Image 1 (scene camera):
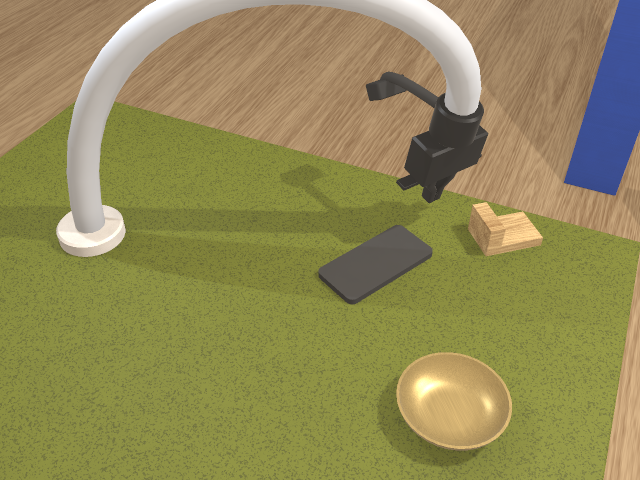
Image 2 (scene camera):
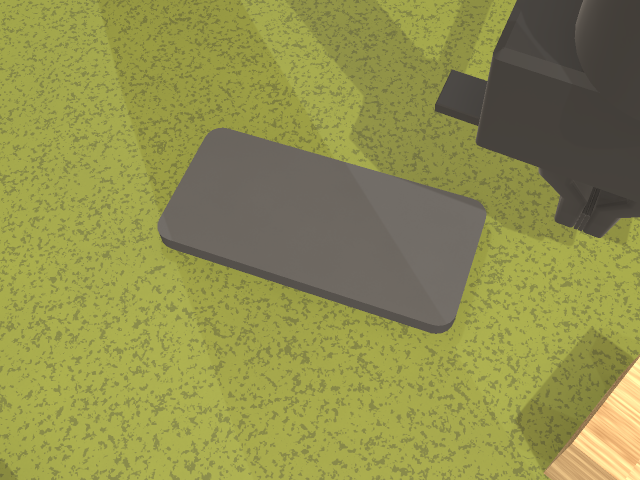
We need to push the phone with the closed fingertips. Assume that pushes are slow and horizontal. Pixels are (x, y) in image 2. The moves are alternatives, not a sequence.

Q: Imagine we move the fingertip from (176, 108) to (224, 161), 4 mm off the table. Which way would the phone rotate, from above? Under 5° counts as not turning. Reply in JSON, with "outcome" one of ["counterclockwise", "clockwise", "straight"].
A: {"outcome": "straight"}

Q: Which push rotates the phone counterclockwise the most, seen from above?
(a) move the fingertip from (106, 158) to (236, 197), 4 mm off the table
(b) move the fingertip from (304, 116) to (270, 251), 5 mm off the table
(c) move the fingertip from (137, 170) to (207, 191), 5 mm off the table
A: (b)

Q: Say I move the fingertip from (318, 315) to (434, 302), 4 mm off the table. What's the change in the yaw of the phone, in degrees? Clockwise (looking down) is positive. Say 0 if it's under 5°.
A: -13

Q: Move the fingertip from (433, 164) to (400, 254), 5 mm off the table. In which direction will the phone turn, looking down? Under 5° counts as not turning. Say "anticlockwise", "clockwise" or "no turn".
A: clockwise

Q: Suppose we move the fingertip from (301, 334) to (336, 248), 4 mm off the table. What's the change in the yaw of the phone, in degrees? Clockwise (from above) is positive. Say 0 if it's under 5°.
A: -6

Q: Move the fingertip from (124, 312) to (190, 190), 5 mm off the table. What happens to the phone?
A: It slides, and turns clockwise by about 20° (seen from above).

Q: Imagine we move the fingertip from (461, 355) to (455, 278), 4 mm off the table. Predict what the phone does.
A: It slides, and turns counterclockwise by about 15° (seen from above).

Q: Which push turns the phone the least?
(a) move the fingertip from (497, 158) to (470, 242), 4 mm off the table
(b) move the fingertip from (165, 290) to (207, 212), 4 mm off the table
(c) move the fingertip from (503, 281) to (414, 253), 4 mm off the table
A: (c)
